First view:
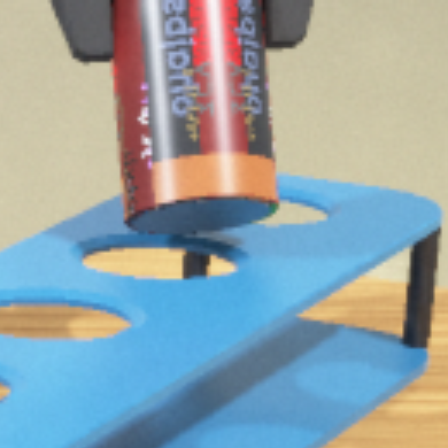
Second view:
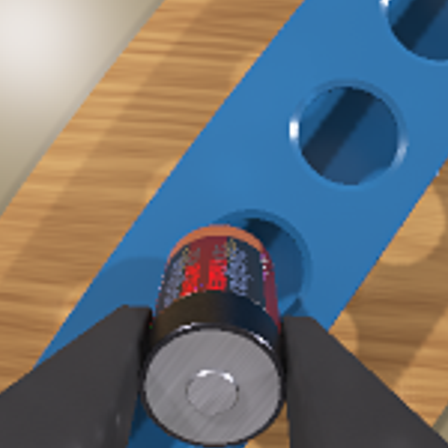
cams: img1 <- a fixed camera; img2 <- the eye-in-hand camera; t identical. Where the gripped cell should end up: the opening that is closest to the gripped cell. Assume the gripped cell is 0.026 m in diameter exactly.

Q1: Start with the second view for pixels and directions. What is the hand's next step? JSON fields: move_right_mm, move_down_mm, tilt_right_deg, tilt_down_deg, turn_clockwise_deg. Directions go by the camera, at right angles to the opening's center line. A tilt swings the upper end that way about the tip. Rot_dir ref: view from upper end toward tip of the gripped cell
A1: {"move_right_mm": 7.3, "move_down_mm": -1.9, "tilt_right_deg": -2, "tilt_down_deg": -28, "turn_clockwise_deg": 0}
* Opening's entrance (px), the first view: (159, 255)
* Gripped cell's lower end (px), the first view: (201, 217)
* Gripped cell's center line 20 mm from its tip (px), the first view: (192, 100)
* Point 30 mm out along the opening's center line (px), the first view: (170, 76)
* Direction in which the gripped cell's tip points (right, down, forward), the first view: [0.08, 1.00, -0.04]
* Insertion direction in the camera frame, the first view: [-0.02, 0.91, 0.42]
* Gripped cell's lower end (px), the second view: (219, 275)
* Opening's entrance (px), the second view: (250, 270)
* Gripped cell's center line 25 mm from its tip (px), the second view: (216, 324)
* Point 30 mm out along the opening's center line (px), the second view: (246, 257)
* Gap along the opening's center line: 5.9 mm
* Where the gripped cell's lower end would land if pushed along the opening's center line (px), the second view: (221, 277)
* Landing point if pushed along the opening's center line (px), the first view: (199, 251)
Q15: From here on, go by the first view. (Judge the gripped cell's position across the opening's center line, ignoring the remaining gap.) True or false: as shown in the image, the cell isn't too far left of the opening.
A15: True
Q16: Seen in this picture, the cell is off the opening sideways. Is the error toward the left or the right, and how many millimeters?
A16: Toward the right, 6.7 mm
